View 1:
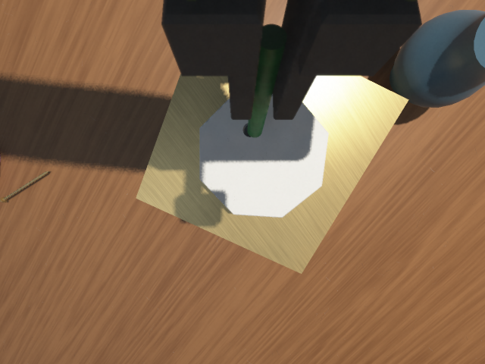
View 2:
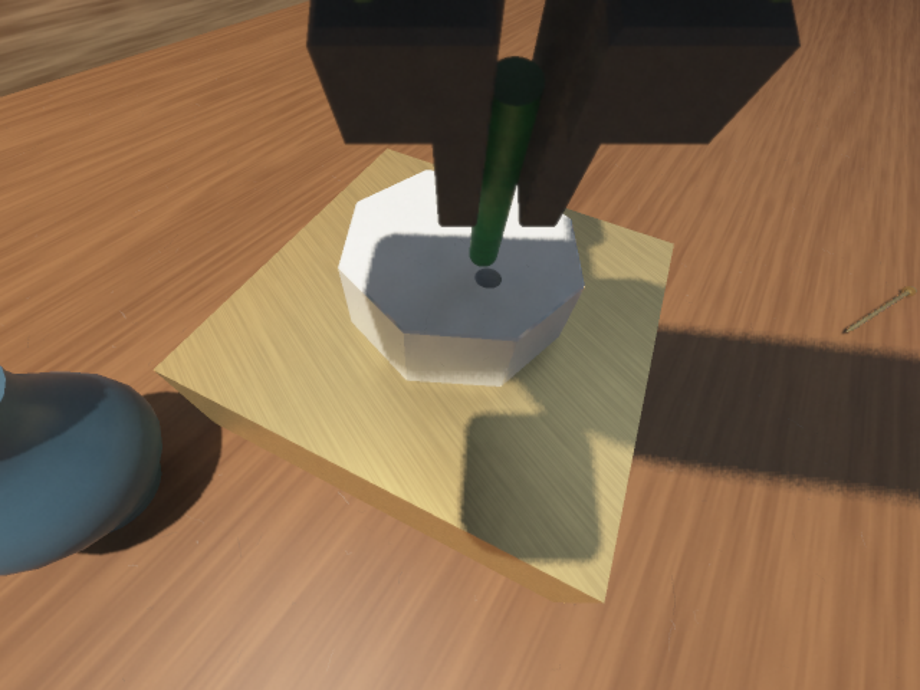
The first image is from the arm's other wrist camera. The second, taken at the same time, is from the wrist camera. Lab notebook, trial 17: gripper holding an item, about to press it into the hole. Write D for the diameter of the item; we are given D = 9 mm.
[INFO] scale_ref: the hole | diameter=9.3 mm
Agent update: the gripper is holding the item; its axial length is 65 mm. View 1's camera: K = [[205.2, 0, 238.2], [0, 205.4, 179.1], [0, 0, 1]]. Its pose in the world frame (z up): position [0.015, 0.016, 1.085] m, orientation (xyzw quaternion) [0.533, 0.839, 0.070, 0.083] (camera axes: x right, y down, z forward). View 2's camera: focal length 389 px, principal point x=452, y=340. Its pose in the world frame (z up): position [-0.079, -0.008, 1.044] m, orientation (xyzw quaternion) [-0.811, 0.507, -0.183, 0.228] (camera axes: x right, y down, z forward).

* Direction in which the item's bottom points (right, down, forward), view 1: [0.00, 0.19, 0.98]
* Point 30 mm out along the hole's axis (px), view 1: x=249, y=128
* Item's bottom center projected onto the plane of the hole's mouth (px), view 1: x=254, y=131
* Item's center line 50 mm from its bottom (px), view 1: x=265, y=72
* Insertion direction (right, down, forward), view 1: [0.07, -0.21, 0.98]
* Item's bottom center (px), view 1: x=254, y=130
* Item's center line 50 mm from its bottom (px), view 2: x=503, y=147
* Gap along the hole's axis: 10.3 mm
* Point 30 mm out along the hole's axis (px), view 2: x=503, y=203
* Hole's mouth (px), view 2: x=488, y=278
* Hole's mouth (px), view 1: x=249, y=129
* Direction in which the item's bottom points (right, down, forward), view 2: [0.00, 0.19, 0.98]
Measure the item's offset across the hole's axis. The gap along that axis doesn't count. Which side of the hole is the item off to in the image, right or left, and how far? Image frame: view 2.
Left, 3.1 mm
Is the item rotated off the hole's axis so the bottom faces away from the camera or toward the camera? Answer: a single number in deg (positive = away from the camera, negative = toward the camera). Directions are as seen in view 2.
23.1
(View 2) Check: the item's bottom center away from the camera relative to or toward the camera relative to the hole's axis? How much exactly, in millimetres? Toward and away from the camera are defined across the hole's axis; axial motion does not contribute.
Away, 0.2 mm
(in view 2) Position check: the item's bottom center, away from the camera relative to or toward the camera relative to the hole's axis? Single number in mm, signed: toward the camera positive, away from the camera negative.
-0.2
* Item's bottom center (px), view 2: x=483, y=253
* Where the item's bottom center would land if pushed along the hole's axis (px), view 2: x=479, y=276
